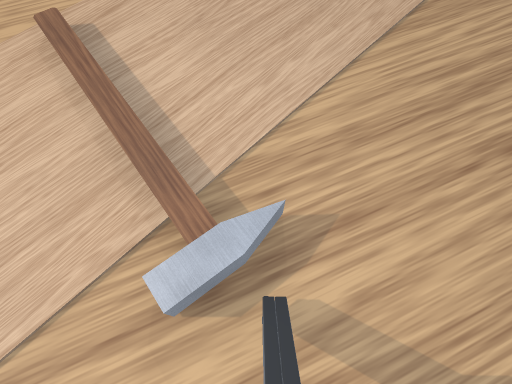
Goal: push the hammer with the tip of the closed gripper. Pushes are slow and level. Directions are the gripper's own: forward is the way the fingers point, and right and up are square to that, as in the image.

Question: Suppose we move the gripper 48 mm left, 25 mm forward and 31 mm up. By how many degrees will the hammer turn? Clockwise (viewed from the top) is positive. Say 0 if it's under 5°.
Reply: 0

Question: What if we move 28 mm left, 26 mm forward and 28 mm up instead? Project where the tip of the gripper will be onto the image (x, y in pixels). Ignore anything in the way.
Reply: [225, 240]
